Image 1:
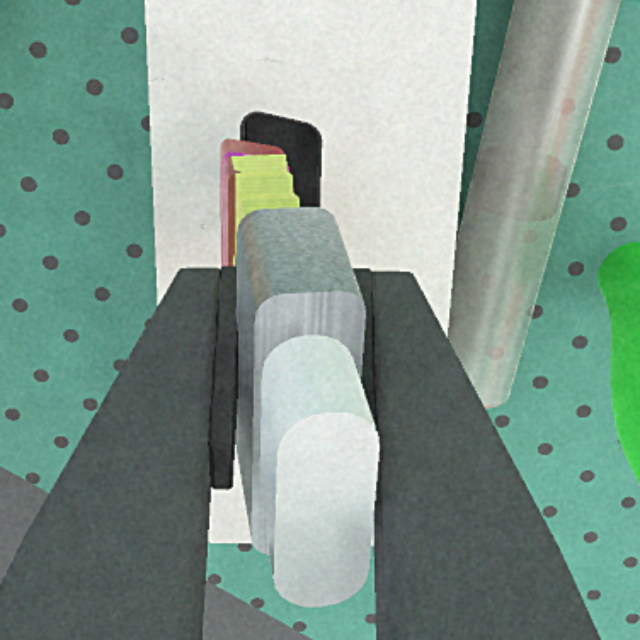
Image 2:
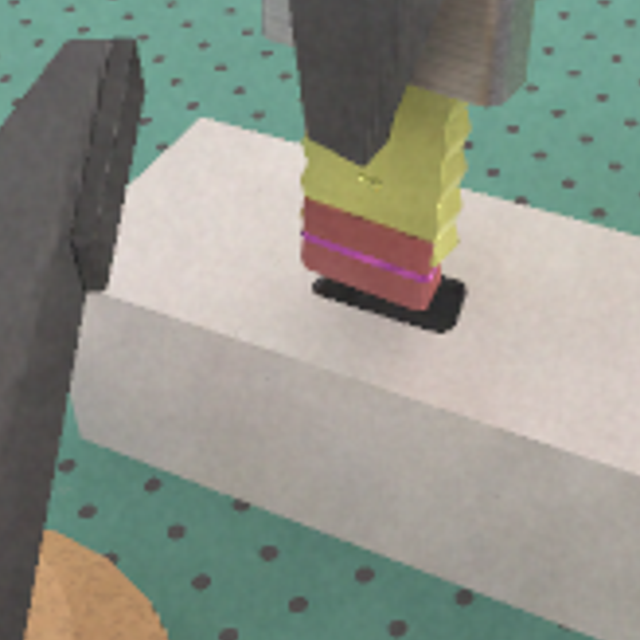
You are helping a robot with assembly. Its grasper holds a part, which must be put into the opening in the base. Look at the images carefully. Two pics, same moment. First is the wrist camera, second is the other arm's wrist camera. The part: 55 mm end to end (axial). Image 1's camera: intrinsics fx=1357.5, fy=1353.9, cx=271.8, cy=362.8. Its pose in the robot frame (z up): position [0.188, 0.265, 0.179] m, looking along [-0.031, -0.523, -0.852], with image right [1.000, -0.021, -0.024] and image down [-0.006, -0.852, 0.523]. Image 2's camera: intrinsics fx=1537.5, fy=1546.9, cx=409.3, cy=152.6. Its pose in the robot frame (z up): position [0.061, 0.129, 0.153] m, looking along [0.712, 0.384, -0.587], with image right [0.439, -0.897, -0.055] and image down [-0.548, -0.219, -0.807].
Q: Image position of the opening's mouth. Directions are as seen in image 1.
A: (280, 188)

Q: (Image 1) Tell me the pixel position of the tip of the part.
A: (250, 201)

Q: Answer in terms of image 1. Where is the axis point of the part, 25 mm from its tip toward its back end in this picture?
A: (278, 318)

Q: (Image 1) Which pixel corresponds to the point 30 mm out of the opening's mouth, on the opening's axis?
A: (275, 311)

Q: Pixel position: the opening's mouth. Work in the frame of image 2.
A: (394, 289)

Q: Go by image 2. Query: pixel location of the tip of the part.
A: (374, 275)

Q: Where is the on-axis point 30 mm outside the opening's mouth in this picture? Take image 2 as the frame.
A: (377, 82)

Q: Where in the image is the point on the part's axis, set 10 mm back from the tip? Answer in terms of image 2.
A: (380, 203)

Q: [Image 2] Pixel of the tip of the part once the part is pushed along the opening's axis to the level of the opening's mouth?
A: (377, 305)

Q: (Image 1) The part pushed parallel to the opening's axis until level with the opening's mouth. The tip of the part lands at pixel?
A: (252, 184)

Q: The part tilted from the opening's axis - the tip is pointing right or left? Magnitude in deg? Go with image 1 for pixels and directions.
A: 8.7° left

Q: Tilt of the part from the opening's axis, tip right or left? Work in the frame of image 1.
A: Left

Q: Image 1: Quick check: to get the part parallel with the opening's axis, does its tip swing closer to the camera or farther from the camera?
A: Farther

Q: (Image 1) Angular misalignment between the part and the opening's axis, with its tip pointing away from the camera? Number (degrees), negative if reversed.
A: -3.2

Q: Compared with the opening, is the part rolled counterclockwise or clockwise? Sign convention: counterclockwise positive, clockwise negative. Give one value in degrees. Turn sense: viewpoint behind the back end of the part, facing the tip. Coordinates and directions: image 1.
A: -0.7

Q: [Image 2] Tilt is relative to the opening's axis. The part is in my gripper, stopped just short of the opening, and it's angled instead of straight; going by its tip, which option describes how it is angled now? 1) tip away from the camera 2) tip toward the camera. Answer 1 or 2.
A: 2

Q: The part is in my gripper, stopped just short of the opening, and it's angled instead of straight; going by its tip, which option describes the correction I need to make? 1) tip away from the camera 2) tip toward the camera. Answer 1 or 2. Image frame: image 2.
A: 1
